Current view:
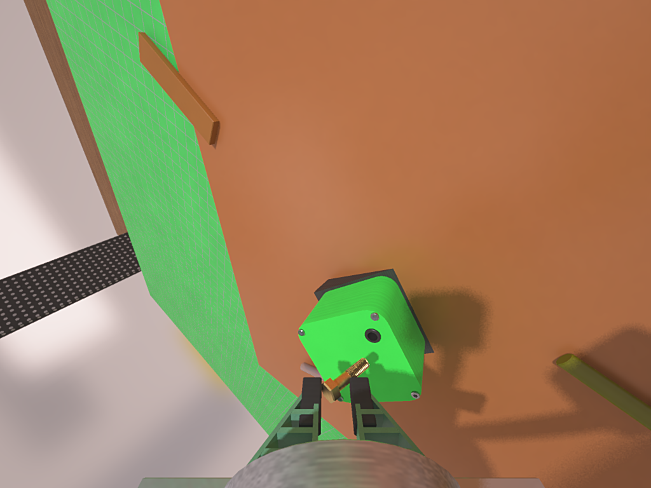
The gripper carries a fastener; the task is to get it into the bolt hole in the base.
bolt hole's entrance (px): (372, 336)
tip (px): (365, 362)
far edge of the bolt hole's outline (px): (371, 340)
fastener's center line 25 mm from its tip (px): (330, 390)
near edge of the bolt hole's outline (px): (373, 332)
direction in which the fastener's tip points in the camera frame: [0.76, -0.27, 0.59]
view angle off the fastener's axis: 58°
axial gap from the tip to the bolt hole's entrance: 22 mm
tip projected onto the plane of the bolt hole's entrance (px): (374, 335)
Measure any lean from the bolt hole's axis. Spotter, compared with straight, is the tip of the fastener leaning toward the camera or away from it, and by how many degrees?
Toward the camera, 6°
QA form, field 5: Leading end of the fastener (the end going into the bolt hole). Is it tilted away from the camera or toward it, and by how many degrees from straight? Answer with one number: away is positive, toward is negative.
-6°
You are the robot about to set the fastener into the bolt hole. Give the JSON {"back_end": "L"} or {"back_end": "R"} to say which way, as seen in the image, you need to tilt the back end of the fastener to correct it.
{"back_end": "R"}
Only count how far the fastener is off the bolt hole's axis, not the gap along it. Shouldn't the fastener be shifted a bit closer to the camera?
No
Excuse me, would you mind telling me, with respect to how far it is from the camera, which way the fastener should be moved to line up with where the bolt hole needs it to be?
Farther from the camera
